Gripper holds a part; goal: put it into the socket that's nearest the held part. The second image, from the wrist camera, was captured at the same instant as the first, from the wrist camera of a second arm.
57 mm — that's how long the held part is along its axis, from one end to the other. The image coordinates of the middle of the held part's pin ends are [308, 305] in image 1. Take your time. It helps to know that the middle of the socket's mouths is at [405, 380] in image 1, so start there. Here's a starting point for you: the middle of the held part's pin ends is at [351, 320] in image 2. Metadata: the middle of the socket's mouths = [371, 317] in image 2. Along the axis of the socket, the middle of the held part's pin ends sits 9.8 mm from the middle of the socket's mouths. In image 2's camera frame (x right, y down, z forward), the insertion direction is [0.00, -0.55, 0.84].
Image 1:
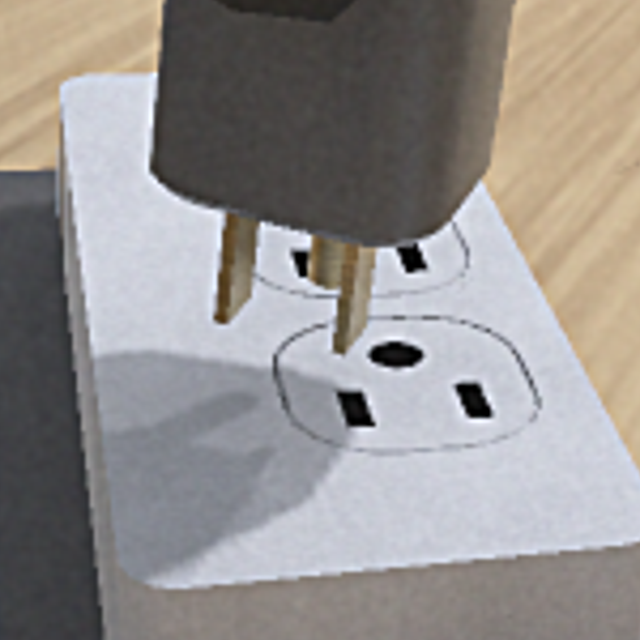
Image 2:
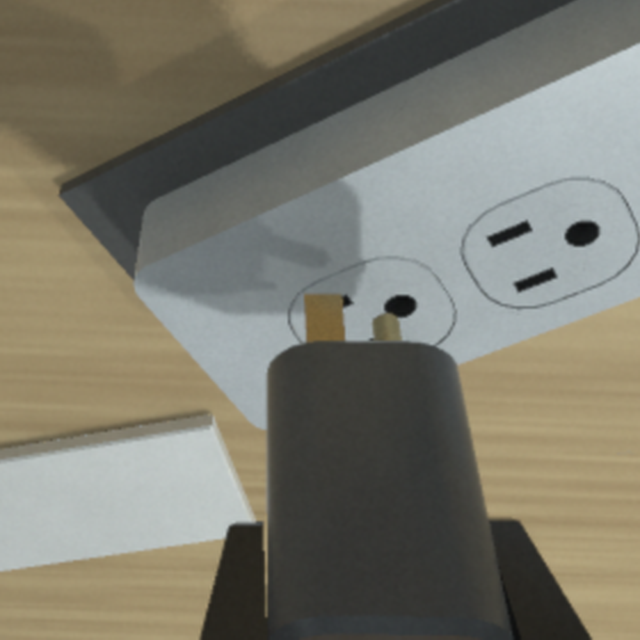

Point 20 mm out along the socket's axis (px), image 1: [416, 213]
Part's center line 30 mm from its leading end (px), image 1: [340, 44]
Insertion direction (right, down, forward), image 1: [-0.11, 0.94, 0.33]
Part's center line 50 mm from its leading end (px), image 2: [379, 623]
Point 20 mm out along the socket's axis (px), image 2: [385, 404]
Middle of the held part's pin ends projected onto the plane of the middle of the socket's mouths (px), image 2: [345, 280]
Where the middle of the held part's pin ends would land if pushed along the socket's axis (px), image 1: [305, 387]
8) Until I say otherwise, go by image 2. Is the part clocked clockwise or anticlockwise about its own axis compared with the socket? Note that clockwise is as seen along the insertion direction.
Clockwise
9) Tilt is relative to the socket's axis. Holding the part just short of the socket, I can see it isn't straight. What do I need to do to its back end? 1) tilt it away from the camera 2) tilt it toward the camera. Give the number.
2
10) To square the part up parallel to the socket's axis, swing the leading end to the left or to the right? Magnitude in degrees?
Left, 2 degrees
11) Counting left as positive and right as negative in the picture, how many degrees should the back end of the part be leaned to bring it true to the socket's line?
-2°
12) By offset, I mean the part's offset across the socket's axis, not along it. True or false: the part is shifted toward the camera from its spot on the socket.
True
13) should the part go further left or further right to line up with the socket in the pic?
further right
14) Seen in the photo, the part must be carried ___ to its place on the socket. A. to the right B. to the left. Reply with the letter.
A
